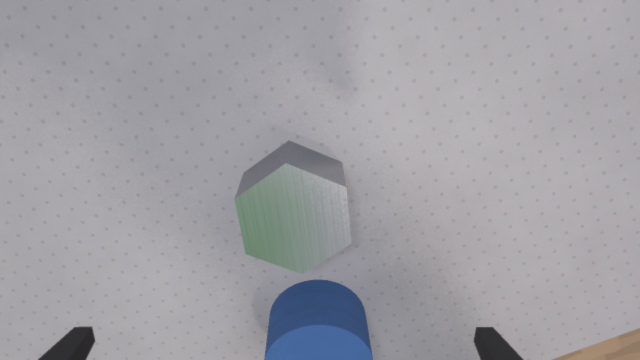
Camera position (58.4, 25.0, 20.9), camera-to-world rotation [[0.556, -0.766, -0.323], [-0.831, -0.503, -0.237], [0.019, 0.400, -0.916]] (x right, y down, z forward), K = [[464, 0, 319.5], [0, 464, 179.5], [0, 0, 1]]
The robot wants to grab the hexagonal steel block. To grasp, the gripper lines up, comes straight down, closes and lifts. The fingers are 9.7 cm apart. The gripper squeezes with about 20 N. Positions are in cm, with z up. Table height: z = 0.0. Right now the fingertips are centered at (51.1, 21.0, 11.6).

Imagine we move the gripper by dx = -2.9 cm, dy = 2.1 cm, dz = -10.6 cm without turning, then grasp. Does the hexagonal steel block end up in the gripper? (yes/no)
no

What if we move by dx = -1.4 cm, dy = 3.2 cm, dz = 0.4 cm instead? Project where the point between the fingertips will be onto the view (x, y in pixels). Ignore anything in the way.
(143, 325)

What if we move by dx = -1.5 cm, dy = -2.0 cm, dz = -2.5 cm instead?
(317, 336)
